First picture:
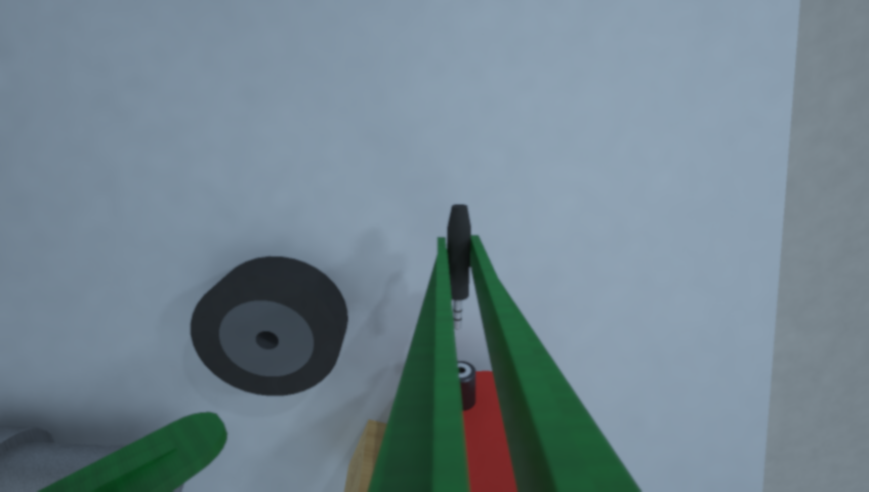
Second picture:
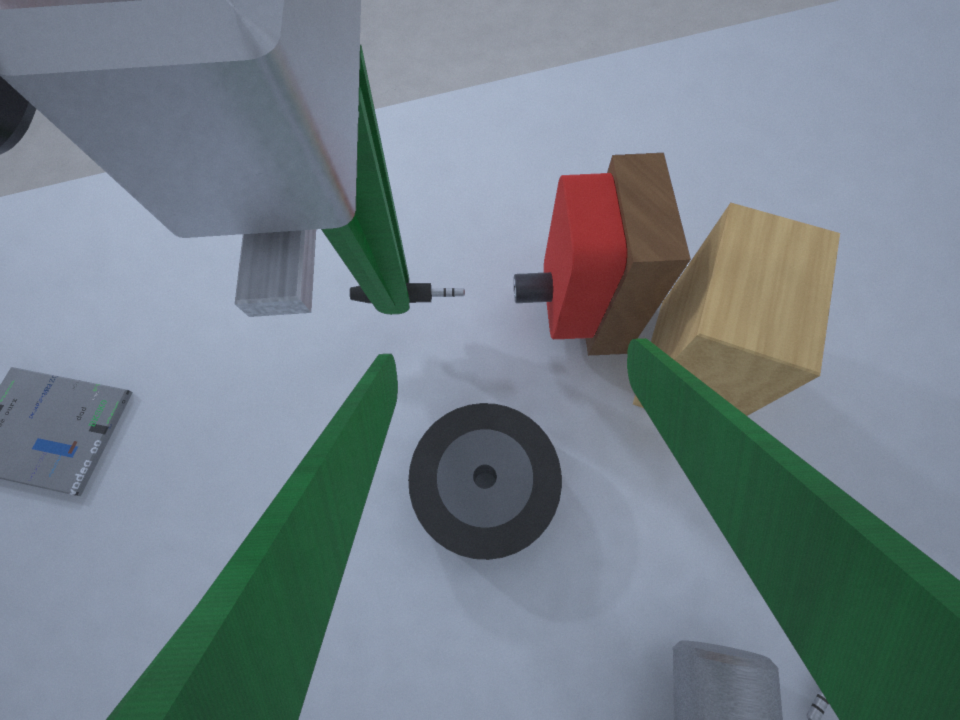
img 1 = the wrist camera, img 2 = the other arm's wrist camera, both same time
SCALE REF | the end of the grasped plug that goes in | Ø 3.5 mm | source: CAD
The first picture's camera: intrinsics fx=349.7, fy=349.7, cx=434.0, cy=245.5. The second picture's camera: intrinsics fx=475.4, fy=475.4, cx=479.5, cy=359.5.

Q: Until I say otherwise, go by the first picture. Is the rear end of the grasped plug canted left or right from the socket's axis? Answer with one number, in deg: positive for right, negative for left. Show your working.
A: Leading end at (457, 328)
30 mm back along its center line: (458, 253)
If it were straight, that would be at (455, 253)
The difference has a component of 3.0 px right
At about 2.95 px/mm, that's 3.0 / 2.95 = 1.0 mm
Its rear end leans asin(1.0 / 30) = 2° that way, so its leading end points left
Answer: 2
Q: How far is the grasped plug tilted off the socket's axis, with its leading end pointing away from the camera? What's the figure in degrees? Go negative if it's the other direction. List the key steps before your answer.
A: Leading end at (457, 328)
30 mm back along its center line: (458, 253)
If it were straight, that would be at (455, 253)
The difference has a component of 0.2 px toward the camera
At about 1.15 px/mm, that's 0.2 / 1.15 = 0.2 mm
Its rear end leans asin(0.2 / 30) = 0° that way
Answer: 0
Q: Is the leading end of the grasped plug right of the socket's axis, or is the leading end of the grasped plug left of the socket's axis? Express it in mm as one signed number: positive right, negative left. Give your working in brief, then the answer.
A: Leading end at (457, 328), socket at (460, 370)
Gap along the axis ≈ 20.5 mm
Pushed straight in, it lands at (458, 372)
Its miss has a component of 2.5 px left
Scale that way ≈ 2.54 px/mm
Offset = 2.5 / 2.54 = 1.0 mm
Answer: -1.0
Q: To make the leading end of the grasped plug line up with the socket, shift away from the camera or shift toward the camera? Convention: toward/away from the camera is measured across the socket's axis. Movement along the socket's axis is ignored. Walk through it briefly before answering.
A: The first picture: leading end at (457, 328), socket at (460, 370)
The second picture: leading end at (464, 292), socket at (514, 288)
Let g be the gap along the axis, d the offset away from the first picture's camera, and s the offset to the right in the first picture
s ≈ -1.0 mm
In the first picture it looks 14.8 mm out along the axis: 0.75 g + 0.66 d = 14.8
In the second picture it looks 20.4 mm out along the axis: 1.0 g + 0.07 d + 0.03 s = 20.4
Solving: g = 20.5 mm, d = -0.9 mm
Answer: away
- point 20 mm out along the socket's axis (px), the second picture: (466, 291)
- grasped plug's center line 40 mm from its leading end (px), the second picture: (367, 293)
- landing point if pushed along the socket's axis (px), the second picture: (514, 289)
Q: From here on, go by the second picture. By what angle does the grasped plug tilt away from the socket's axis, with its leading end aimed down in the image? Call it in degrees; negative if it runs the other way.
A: 2
